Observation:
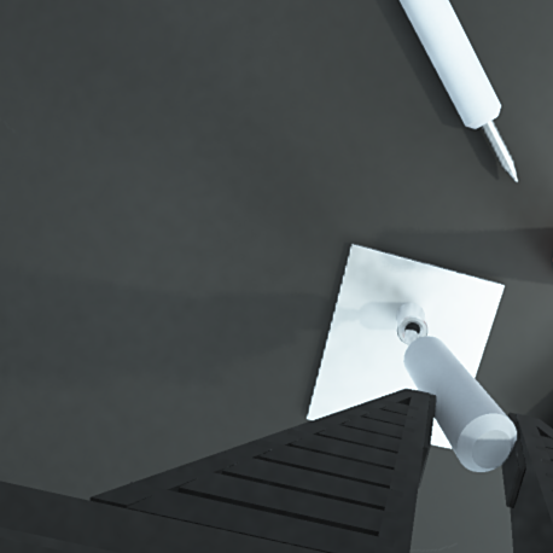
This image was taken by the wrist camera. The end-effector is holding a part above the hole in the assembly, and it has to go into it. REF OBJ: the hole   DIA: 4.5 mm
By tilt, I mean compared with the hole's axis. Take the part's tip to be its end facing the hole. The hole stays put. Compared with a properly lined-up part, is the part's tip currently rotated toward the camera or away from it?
The tip is rotated 2° toward the camera.
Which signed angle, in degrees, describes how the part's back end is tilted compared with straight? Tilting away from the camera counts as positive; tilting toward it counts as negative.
+2°
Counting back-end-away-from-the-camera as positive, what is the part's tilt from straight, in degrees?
2 degrees
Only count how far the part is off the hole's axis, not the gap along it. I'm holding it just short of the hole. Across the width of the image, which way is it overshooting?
To the left.
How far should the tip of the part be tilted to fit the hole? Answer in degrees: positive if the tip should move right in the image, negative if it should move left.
+11°
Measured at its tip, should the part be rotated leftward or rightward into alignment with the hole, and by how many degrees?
Rightward, 11°
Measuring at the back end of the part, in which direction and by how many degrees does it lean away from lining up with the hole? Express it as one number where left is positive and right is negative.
-11°
